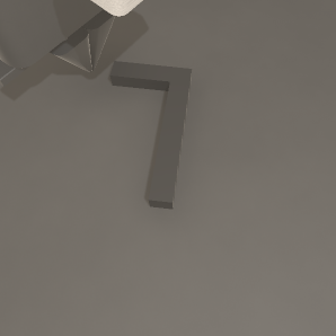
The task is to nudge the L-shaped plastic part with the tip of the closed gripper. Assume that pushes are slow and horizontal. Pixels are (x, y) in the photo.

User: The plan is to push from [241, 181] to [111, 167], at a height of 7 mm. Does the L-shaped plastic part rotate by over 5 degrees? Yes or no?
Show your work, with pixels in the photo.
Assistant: In the photo, it goes mostly left.
The center of mass is at [163, 114].
The push's line passes below the center of mass.
Pushing left, below the center of mass, turns it clockwise.
Answer: Yes
